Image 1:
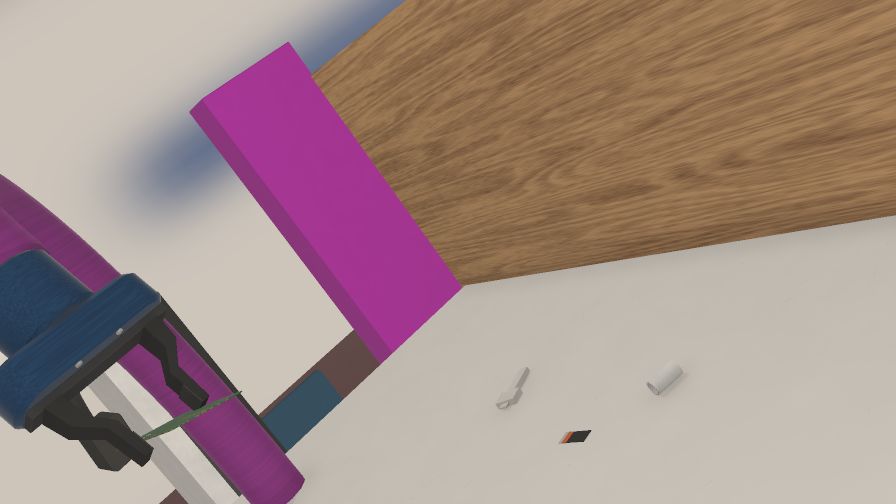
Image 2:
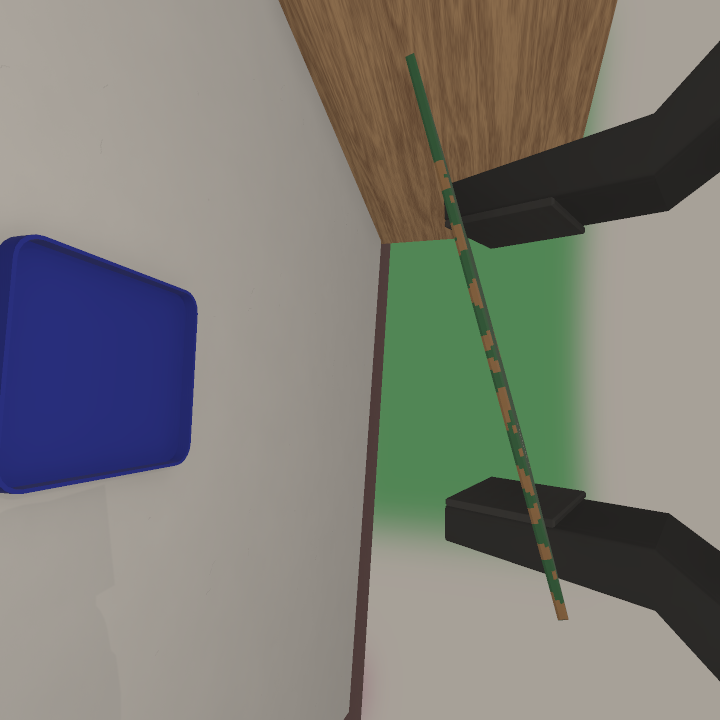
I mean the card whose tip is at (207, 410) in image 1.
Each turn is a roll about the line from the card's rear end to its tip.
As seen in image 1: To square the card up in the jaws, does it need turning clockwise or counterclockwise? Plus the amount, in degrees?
counterclockwise, 15°
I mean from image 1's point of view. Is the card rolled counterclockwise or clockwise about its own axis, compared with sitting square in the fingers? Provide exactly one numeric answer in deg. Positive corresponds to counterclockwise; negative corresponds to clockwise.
-15
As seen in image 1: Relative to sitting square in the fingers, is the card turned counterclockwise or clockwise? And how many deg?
clockwise, 15°
